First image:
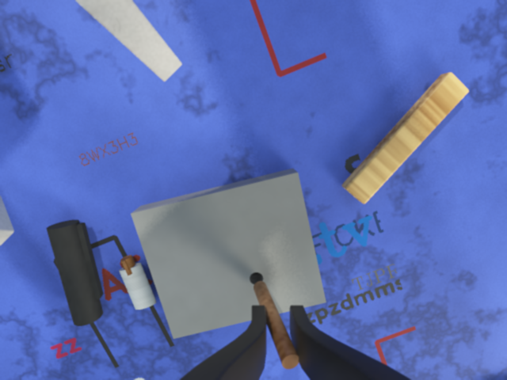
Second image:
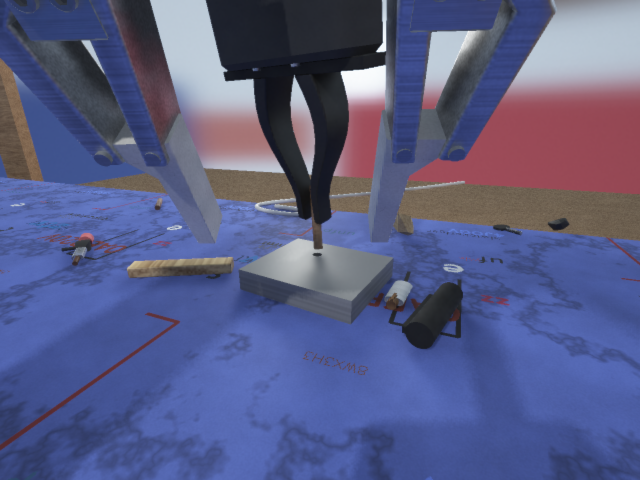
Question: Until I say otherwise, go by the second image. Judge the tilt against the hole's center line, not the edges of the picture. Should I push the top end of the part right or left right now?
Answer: Right
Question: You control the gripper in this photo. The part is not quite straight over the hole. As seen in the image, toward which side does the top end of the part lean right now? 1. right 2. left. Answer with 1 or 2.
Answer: 2
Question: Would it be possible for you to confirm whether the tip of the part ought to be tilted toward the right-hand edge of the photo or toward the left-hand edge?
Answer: It ought to be tilted toward the left-hand edge.
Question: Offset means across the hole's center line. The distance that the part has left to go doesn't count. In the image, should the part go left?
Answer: Yes
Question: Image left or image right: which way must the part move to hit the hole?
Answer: Image left
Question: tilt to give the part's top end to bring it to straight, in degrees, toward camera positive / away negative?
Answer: +12.2°
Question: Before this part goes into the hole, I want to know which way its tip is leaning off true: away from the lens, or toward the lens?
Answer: Toward the lens
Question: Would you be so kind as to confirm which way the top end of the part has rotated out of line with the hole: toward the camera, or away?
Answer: Away
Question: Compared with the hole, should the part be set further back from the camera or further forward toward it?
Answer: Further forward
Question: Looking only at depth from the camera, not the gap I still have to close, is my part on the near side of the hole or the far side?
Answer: It's on the far side.
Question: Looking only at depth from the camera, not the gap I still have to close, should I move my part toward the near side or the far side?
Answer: Toward the near side.
